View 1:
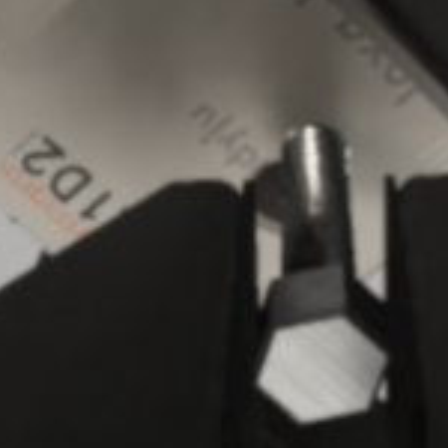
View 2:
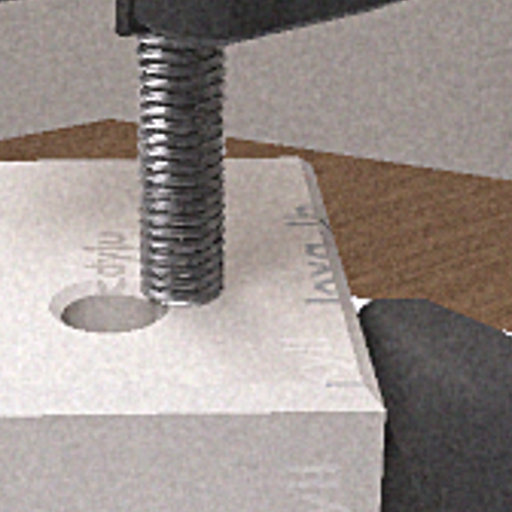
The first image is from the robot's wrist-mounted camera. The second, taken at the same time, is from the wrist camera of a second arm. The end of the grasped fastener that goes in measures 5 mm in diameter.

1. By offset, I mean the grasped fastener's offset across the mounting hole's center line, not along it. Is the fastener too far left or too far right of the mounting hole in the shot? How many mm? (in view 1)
Right, 2.0 mm
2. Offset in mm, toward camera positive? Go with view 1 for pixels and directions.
4.0 mm
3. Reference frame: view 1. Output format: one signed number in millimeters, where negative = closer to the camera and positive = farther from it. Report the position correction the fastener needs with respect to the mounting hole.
4.0
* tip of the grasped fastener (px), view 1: (314, 150)
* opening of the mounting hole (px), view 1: (286, 196)
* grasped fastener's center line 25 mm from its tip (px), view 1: (321, 352)
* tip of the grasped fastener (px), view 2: (182, 288)
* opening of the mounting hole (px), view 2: (109, 305)
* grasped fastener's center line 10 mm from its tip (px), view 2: (181, 128)
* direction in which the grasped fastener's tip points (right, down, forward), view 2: [0.02, 0.92, 0.40]
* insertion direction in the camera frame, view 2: [0.01, 0.93, 0.37]
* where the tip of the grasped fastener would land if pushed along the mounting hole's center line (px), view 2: (182, 292)
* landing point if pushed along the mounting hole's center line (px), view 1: (314, 149)
